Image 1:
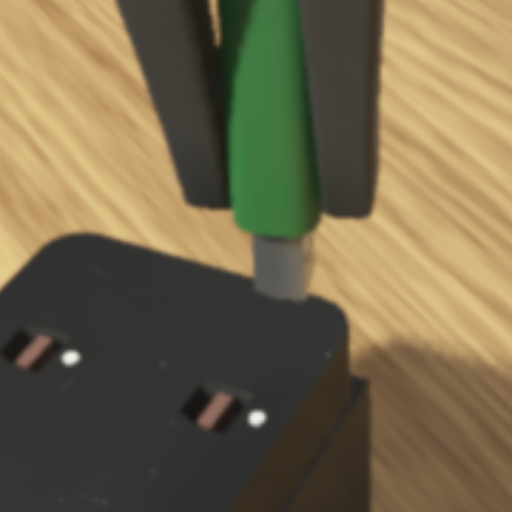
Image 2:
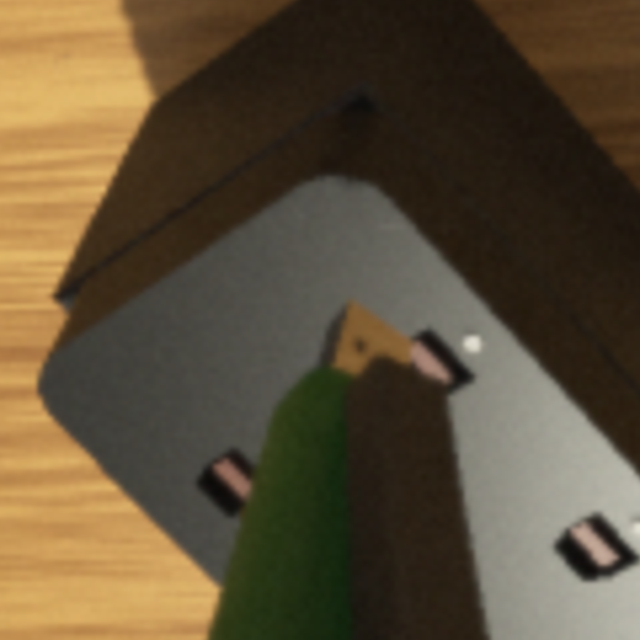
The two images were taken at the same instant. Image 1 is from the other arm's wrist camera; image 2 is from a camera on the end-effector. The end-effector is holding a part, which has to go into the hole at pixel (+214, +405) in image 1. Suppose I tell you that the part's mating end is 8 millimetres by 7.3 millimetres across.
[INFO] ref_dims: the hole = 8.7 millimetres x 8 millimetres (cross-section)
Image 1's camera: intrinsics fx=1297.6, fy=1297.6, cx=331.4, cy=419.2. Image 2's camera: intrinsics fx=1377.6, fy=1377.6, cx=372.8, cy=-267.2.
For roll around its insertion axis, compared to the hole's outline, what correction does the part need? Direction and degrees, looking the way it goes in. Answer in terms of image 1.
Clockwise 16°
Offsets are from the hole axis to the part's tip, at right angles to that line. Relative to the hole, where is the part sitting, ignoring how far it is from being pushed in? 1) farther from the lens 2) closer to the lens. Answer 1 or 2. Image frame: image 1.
1
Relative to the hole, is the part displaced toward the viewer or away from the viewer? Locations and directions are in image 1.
Away from the viewer
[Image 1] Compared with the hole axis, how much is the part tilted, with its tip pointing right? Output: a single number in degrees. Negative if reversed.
-1
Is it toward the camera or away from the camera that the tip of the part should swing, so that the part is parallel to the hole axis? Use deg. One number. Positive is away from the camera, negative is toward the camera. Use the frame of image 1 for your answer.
2
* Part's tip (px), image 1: [284, 281]
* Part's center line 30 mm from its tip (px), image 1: [275, 89]
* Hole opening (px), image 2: [427, 368]
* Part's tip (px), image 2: [363, 341]
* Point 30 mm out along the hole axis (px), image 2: [401, 593]
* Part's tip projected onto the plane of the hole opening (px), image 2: [377, 262]
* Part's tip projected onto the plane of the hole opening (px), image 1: [289, 350]
